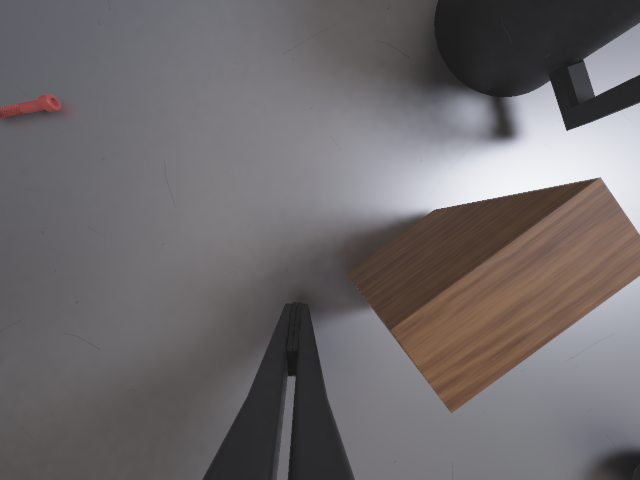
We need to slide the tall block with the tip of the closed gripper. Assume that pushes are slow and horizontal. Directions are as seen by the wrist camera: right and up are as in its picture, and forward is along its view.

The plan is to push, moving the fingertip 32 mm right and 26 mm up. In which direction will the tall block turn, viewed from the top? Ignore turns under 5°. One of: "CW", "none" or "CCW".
CW

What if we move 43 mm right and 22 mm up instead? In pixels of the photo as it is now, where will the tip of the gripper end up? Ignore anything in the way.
(382, 270)
